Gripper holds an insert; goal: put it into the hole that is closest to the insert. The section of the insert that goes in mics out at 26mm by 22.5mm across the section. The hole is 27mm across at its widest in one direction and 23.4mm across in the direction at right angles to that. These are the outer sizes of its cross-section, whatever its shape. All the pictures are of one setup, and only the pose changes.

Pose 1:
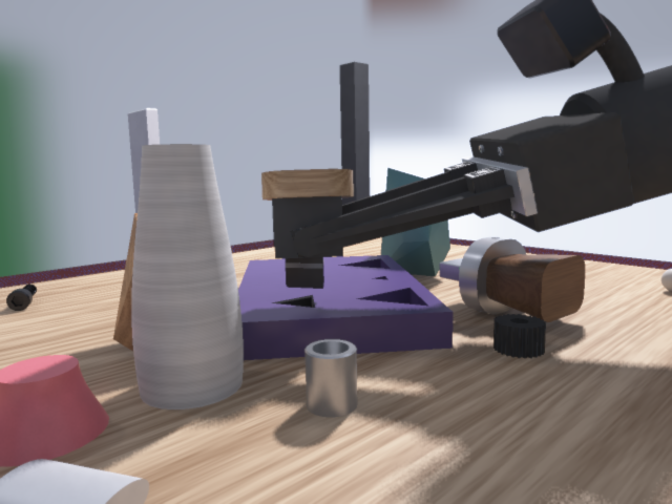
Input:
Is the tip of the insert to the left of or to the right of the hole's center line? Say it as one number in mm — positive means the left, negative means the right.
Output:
-7

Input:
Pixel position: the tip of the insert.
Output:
[311, 286]

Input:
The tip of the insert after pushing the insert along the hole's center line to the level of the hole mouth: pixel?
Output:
[311, 304]

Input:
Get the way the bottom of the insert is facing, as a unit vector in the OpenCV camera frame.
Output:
[0.03, 1.00, 0.04]

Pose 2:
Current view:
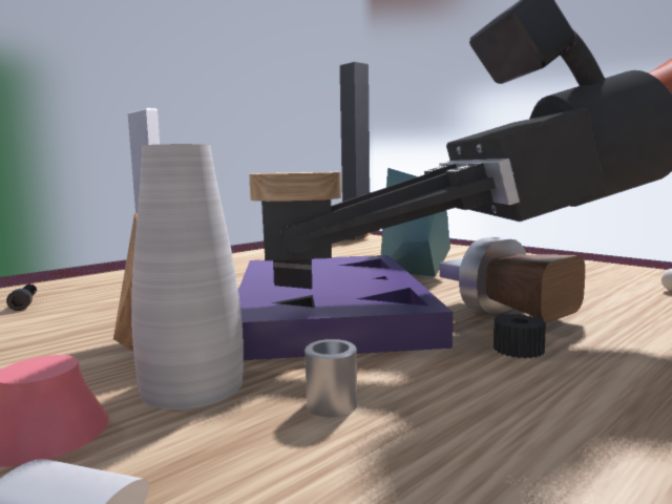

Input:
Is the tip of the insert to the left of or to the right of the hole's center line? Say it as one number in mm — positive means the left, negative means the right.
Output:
0

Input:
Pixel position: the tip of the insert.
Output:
[299, 284]

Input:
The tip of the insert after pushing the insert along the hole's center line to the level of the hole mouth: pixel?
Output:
[299, 301]

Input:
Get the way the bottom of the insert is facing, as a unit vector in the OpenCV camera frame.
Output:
[0.02, 0.99, 0.15]

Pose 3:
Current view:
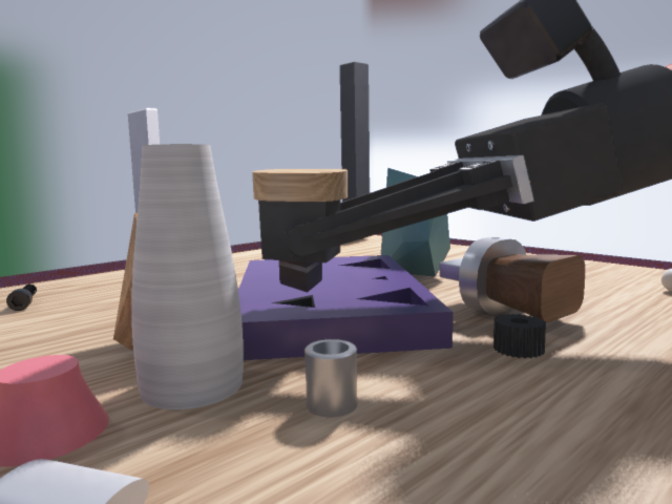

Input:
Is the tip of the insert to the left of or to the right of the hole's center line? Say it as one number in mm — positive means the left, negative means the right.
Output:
-3

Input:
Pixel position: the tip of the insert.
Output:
[303, 285]

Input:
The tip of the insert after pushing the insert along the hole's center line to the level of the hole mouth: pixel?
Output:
[303, 305]

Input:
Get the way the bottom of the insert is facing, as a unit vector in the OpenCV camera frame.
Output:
[0.02, 0.98, 0.20]

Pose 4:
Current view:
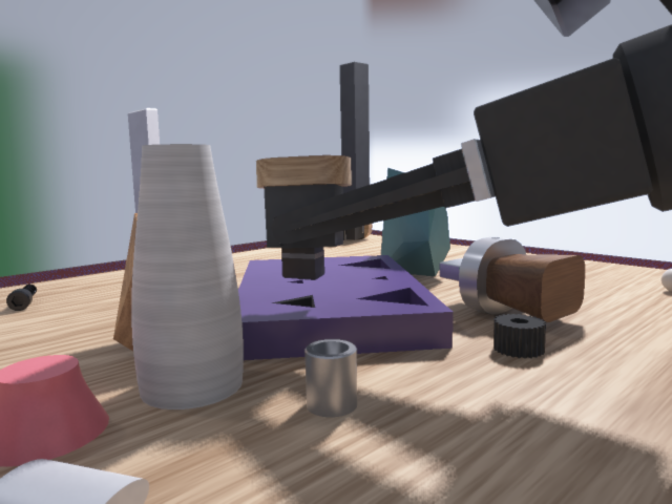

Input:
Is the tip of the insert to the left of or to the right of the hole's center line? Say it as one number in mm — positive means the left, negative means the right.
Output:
-5

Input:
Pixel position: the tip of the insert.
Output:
[307, 277]

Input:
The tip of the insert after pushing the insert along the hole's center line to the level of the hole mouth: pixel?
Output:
[308, 308]

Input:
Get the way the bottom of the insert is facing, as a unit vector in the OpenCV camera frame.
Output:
[0.03, 1.00, 0.05]

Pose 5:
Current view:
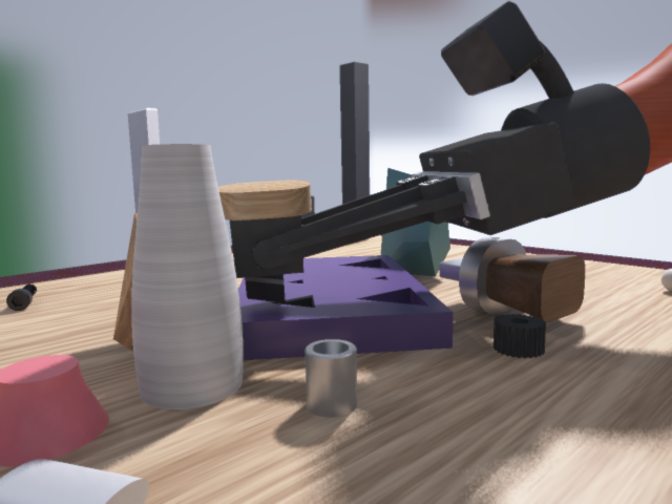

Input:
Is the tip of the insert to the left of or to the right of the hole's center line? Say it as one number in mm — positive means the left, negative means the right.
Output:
16

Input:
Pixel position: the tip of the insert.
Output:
[272, 296]

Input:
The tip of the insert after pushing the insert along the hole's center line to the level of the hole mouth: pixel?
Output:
[272, 303]

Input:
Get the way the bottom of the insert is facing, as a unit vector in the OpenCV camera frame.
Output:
[0.04, 0.97, 0.26]

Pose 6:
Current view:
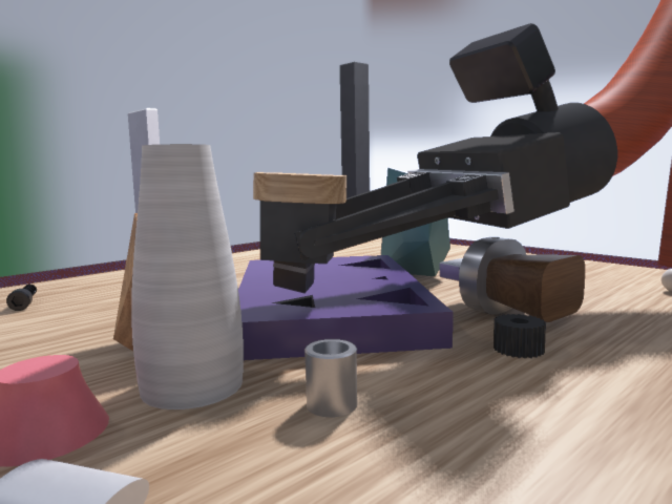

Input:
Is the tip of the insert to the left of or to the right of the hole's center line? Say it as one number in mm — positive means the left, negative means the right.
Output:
1

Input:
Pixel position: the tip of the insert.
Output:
[297, 287]

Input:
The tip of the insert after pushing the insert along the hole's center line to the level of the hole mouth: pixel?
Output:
[298, 303]

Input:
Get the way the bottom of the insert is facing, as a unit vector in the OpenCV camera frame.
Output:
[-0.04, 0.99, 0.14]

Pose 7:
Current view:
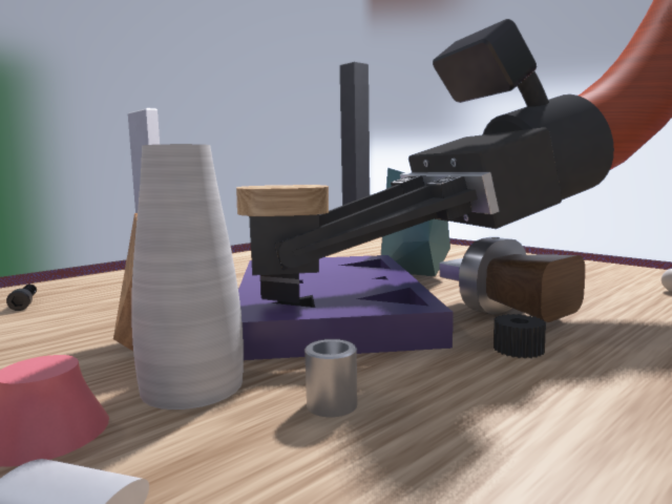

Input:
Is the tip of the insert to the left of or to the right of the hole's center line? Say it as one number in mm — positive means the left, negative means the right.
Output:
8

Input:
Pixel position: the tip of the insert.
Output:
[286, 298]

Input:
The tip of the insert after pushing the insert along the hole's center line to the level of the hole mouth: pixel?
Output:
[286, 302]

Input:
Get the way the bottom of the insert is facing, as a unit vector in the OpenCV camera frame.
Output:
[0.01, 0.99, 0.16]

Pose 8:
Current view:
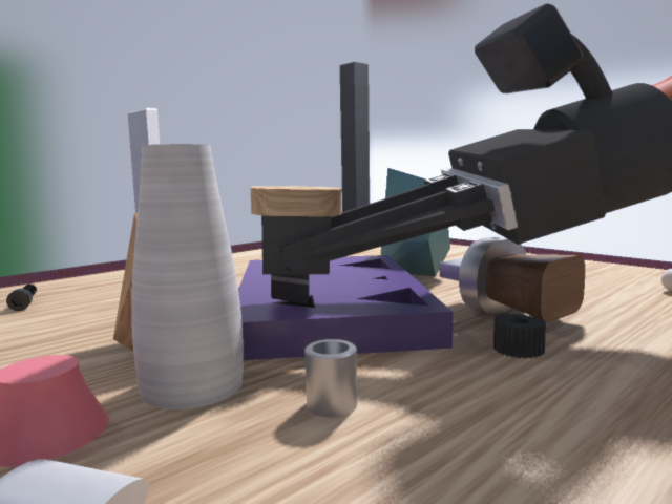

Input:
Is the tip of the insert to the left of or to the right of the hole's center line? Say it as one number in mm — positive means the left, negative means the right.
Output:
2

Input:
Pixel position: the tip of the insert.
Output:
[295, 298]

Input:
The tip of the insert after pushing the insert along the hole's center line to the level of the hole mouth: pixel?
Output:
[296, 301]

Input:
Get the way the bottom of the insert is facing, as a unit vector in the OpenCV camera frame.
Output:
[-0.02, 0.99, 0.15]
